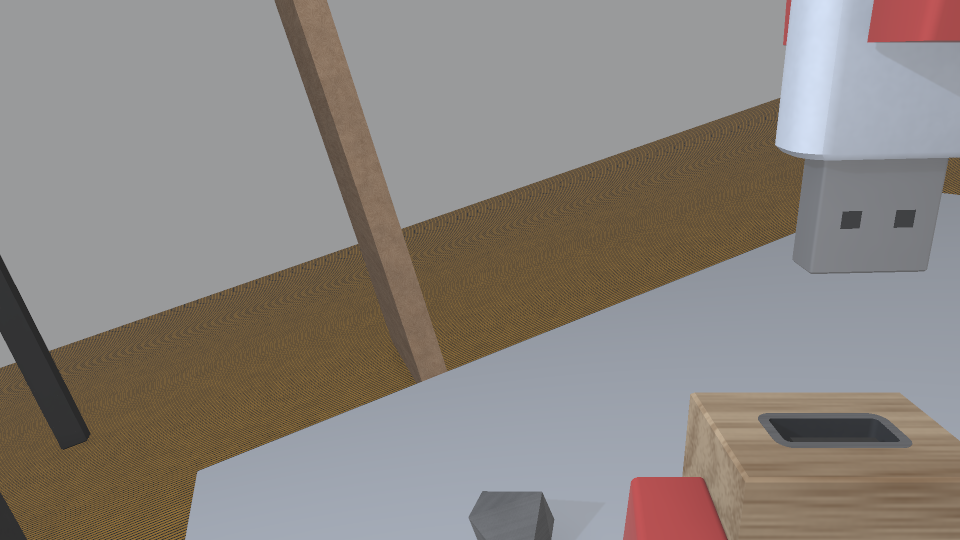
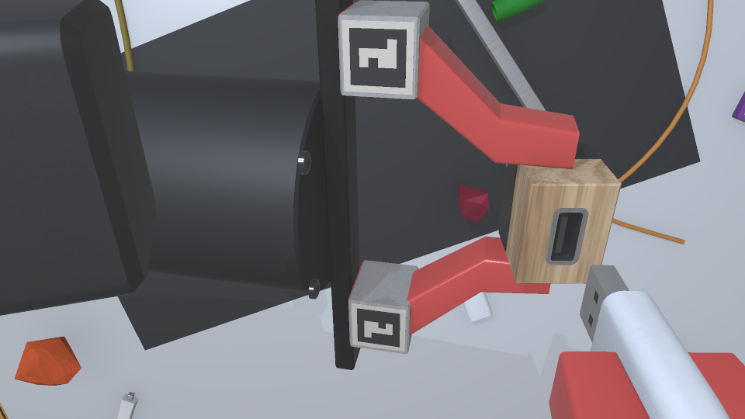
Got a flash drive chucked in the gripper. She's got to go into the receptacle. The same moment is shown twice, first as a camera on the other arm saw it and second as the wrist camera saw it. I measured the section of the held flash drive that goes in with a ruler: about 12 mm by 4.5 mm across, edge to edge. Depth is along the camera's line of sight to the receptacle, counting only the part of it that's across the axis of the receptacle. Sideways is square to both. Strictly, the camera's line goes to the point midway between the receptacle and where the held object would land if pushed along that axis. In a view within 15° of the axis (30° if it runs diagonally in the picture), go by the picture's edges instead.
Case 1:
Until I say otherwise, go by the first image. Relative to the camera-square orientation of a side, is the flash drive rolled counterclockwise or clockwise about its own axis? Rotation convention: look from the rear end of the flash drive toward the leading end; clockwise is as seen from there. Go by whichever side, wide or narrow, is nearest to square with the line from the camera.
Counterclockwise

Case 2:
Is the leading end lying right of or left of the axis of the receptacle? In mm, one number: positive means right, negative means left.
-0.2

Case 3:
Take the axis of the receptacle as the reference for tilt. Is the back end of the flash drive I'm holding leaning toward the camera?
Yes.

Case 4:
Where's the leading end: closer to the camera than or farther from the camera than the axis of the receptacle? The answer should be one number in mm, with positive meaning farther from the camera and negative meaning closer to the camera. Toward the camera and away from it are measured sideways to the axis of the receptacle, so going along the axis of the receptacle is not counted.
-0.1
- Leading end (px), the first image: (857, 266)
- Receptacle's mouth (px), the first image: (832, 429)
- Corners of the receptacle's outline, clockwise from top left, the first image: (766, 418), (876, 418), (902, 442), (785, 442)
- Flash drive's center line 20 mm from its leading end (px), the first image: (889, 68)
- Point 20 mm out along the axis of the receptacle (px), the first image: (860, 259)
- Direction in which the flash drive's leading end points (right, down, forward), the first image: [0.02, 0.95, 0.32]
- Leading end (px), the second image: (596, 290)
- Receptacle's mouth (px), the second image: (566, 237)
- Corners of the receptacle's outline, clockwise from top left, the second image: (559, 212), (583, 212), (573, 260), (550, 260)
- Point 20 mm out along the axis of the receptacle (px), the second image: (597, 293)
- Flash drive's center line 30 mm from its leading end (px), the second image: (662, 417)
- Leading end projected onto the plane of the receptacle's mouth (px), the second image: (566, 236)
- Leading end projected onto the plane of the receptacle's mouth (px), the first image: (830, 430)
